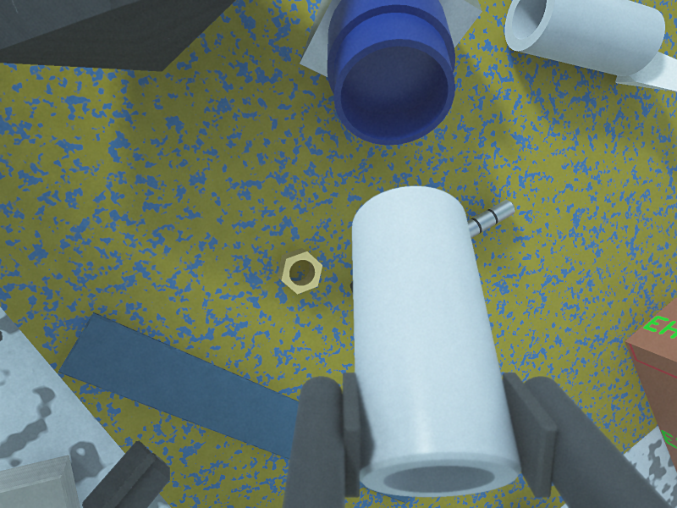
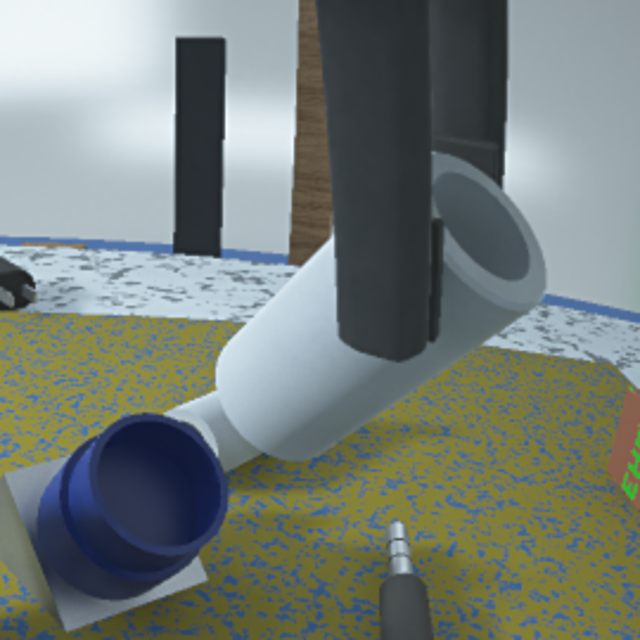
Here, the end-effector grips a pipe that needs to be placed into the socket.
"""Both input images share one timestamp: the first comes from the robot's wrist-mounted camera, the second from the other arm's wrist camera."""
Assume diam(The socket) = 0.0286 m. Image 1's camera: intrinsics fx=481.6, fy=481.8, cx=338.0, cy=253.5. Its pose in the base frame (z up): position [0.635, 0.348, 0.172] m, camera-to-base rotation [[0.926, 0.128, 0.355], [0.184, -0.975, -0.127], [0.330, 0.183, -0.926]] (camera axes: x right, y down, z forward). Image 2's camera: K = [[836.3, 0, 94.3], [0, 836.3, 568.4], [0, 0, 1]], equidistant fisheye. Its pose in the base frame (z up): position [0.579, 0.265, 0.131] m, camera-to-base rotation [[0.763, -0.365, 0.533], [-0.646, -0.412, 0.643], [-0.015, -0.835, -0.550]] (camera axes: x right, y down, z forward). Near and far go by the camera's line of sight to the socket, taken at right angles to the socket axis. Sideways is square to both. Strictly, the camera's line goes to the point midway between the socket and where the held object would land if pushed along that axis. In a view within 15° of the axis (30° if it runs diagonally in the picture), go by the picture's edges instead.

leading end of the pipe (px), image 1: (408, 227)
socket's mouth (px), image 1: (393, 97)
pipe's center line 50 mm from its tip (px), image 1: (438, 478)
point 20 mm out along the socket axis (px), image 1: (399, 145)
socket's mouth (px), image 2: (161, 482)
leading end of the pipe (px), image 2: (279, 394)
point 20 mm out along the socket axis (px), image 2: (204, 444)
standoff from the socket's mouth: 44 mm
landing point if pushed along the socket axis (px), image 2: (168, 488)
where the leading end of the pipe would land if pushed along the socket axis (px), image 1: (393, 103)
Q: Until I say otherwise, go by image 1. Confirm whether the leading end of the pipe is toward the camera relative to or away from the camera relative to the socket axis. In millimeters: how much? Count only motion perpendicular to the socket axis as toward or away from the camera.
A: away, 2 mm
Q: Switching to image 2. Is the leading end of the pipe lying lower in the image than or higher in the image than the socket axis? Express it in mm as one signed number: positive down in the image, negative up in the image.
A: 2
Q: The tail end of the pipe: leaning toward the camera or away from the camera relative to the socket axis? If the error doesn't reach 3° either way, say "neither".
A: neither
